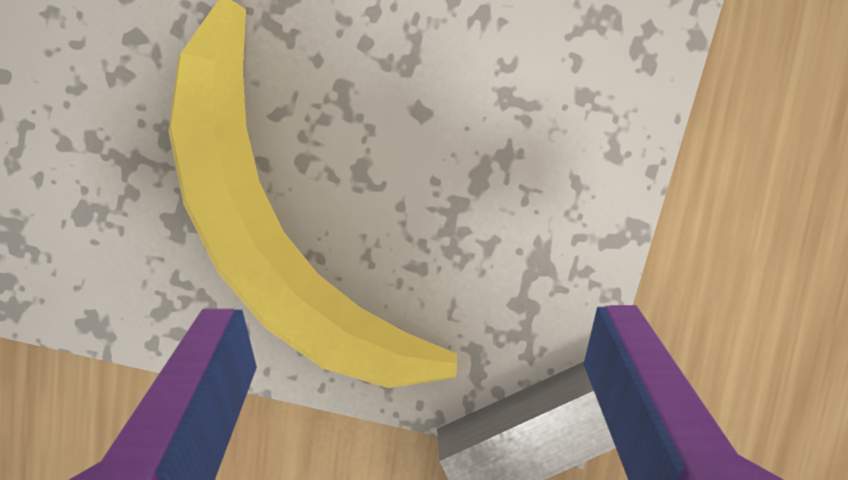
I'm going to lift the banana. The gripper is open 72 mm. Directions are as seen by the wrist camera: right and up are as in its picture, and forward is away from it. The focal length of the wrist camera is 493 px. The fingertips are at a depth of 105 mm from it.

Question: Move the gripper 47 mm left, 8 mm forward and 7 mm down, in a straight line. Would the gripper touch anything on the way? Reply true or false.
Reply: false

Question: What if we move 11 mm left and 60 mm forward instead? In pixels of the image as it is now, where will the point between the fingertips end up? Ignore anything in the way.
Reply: (389, 301)

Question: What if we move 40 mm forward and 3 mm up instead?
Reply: (421, 300)

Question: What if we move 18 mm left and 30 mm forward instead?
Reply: (355, 315)
